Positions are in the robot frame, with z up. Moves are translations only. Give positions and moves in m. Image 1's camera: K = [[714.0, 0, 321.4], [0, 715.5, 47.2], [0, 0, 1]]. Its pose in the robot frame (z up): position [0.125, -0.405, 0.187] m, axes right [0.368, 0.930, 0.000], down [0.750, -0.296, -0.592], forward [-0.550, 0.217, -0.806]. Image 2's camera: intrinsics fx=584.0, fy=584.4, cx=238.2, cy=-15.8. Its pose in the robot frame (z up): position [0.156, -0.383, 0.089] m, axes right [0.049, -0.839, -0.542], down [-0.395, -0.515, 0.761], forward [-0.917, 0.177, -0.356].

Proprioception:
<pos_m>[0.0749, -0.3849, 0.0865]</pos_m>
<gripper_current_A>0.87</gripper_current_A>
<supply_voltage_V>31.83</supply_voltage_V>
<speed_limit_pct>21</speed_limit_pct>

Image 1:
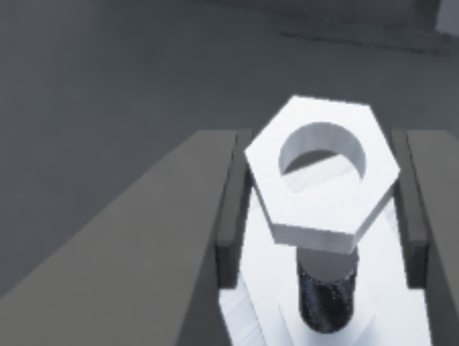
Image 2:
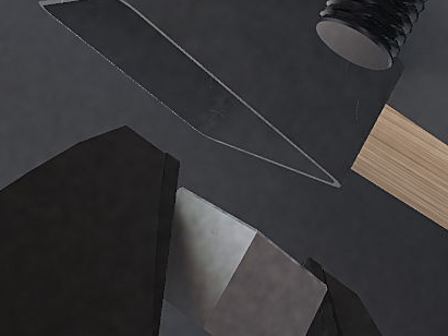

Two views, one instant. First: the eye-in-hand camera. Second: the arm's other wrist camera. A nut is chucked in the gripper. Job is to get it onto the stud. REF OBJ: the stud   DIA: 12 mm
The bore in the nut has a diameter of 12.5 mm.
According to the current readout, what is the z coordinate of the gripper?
0.0865 m

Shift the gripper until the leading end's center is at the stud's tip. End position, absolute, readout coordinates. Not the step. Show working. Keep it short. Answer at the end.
Now at [0.0749, -0.3849, 0.0865]
Move by [0.0004, 0.0011, -0.0278]
x: 0.0749 + 0.0004 = 0.0753
y: -0.3849 + 0.0011 = -0.3838
z: 0.0865 - 0.0278 = 0.0587
Answer: [0.0753, -0.3838, 0.0587]
